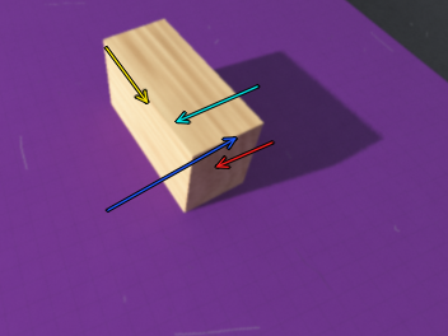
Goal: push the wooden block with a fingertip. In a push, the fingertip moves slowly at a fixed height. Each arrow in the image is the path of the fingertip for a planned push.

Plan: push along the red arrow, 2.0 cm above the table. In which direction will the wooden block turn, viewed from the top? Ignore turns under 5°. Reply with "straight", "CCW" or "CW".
CW
